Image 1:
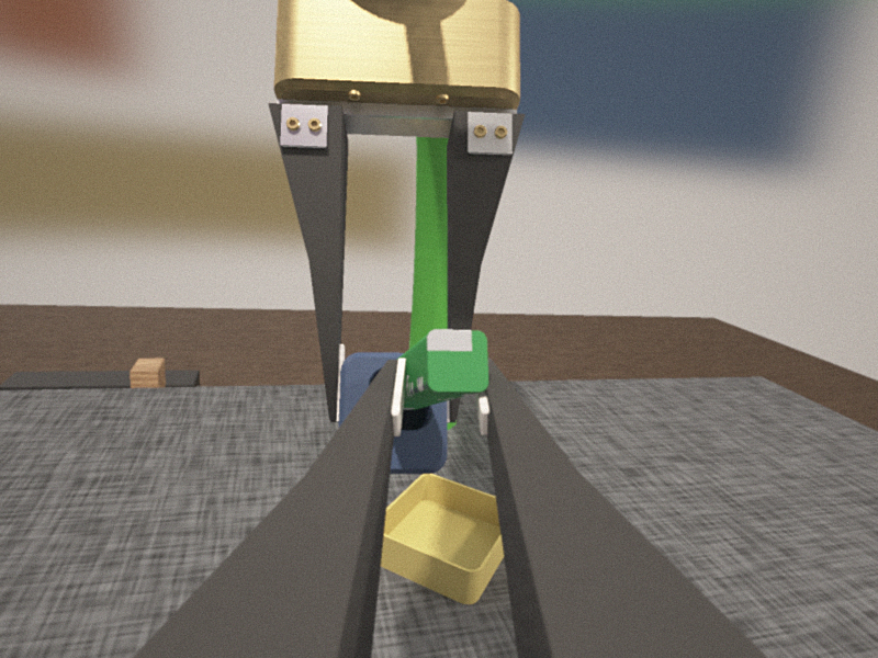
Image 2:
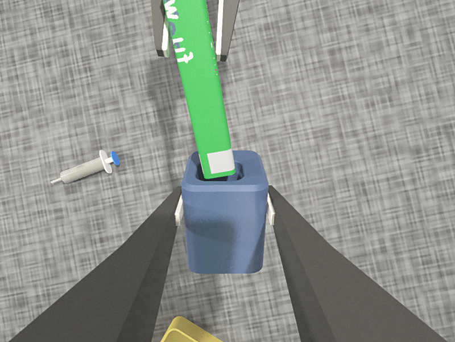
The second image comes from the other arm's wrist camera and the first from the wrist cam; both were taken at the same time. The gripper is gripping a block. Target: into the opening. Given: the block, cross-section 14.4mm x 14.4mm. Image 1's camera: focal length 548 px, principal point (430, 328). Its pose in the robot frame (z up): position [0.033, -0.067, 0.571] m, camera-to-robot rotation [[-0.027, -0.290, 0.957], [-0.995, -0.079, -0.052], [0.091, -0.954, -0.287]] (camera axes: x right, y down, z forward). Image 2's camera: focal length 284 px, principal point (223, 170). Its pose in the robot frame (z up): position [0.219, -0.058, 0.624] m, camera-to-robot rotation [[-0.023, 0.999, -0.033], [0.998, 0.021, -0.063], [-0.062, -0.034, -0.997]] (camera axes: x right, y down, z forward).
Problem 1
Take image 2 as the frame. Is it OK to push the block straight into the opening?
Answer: No. Swing the block's tail end 10° right, pivoting on its tip. Shift the block 3.2 mm away from the camera. Then push it straight in.

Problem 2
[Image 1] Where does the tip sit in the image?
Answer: (400, 389)

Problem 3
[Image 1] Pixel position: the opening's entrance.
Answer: (400, 398)

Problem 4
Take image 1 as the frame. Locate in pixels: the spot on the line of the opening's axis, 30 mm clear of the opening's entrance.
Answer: (401, 392)

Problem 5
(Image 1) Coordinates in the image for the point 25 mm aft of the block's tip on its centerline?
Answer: (414, 382)

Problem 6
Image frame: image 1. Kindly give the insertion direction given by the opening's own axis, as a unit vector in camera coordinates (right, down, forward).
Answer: [-0.07, 0.19, 0.98]

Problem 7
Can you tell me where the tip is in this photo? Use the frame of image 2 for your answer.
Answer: (219, 169)

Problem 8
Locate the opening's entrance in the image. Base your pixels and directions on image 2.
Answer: (219, 169)

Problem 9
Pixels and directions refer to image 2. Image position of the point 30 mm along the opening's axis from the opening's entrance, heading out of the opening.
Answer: (218, 106)

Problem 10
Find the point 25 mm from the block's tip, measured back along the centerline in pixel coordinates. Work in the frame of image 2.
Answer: (209, 117)

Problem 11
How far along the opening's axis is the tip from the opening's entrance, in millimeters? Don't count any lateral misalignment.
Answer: 1.5 mm

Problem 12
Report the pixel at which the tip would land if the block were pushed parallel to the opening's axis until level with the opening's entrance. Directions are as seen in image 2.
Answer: (219, 172)

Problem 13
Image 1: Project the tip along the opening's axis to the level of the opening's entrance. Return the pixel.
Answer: (400, 389)
